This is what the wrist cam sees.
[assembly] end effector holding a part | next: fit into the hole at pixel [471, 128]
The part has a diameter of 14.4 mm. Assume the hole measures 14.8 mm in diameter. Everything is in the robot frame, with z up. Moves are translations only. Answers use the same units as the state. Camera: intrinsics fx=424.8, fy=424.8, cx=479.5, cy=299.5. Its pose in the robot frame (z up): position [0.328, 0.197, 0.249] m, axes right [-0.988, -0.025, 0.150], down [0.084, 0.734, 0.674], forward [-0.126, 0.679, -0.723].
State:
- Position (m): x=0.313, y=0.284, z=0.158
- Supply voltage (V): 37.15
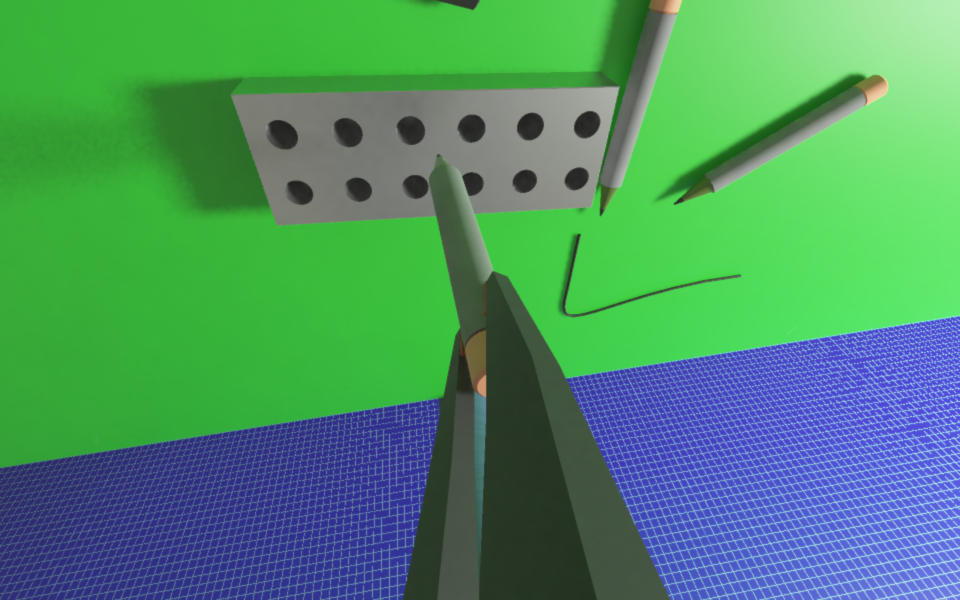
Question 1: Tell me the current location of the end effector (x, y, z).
x=0.313, y=0.284, z=0.158

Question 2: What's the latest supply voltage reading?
37.15 V

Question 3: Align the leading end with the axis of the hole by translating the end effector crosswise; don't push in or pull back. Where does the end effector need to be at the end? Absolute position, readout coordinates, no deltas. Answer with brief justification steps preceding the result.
Now at x=0.313, y=0.284, z=0.158
Move by x=-0.019, y=-0.002, z=0.000
x: 0.313 - 0.019 = 0.294
y: 0.284 - 0.002 = 0.282
z: 0.158 + 0.000 = 0.158
Final answer: x=0.294, y=0.282, z=0.158
